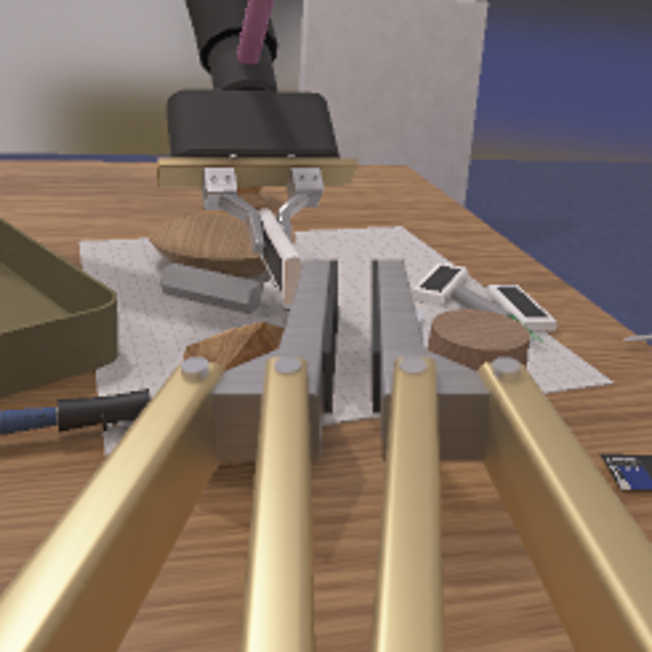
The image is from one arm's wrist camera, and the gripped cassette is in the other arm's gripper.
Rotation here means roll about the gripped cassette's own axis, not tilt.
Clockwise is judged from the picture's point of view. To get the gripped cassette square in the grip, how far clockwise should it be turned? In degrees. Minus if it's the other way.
1

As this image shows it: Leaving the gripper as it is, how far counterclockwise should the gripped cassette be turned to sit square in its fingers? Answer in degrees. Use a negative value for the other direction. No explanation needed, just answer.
-1
